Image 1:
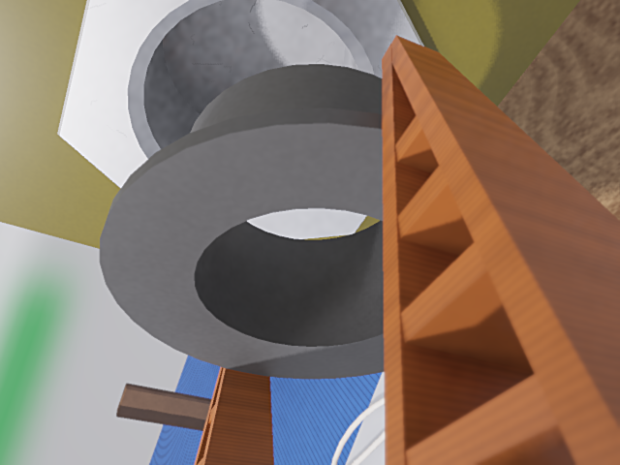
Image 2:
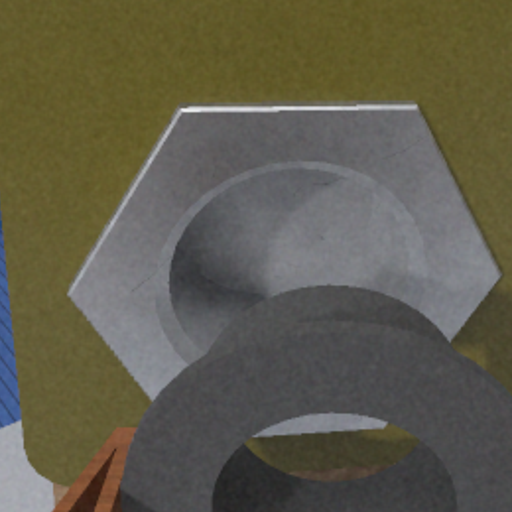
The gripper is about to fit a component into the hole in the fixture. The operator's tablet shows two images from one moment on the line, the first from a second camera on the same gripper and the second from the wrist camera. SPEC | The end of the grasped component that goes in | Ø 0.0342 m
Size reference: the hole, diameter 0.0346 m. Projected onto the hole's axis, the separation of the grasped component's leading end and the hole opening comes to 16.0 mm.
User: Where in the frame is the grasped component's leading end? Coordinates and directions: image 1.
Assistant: (313, 177)
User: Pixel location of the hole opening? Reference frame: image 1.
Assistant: (256, 117)
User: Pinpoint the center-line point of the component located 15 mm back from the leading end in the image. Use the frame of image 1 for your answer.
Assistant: (313, 266)
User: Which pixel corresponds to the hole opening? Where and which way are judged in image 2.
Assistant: (293, 286)
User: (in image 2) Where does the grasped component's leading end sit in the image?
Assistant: (331, 400)
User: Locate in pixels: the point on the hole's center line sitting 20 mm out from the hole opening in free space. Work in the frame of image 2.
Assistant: (317, 376)
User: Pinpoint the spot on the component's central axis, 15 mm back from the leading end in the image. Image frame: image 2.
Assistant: (333, 489)
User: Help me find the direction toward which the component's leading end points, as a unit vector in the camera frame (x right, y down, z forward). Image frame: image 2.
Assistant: [0.02, -0.38, 0.93]
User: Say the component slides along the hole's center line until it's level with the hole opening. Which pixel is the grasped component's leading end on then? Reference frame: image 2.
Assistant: (310, 327)
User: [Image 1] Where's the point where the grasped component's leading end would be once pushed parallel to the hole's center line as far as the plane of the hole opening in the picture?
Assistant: (304, 118)
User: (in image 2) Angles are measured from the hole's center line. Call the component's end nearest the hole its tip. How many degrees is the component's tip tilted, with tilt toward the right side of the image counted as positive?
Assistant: 9.1°
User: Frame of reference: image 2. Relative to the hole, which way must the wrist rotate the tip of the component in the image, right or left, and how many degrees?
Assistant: Left, 9.1 degrees
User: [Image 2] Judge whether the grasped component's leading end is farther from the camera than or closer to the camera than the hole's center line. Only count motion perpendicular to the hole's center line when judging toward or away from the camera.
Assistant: farther
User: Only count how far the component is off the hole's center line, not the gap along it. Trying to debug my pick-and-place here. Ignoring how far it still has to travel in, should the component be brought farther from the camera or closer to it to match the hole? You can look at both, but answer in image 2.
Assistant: Closer
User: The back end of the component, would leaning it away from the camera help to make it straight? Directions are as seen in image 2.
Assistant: Yes
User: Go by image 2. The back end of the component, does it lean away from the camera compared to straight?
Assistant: No
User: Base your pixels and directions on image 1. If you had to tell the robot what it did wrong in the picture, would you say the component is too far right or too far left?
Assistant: I'd say it's too far right.
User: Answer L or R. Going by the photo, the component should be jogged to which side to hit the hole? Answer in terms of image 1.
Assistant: L
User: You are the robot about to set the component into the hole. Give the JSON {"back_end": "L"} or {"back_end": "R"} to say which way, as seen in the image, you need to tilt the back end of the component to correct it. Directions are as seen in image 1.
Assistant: {"back_end": "R"}
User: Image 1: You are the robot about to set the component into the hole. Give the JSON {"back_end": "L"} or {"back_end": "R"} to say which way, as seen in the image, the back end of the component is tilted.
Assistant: {"back_end": "L"}
